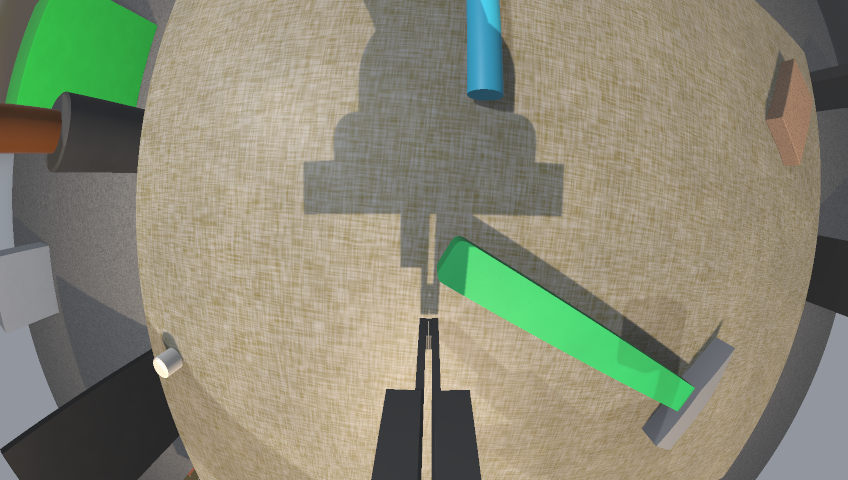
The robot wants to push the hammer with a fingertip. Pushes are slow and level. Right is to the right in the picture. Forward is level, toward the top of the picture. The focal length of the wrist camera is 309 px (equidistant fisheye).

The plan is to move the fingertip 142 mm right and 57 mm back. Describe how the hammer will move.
It slides along with almost no turn.
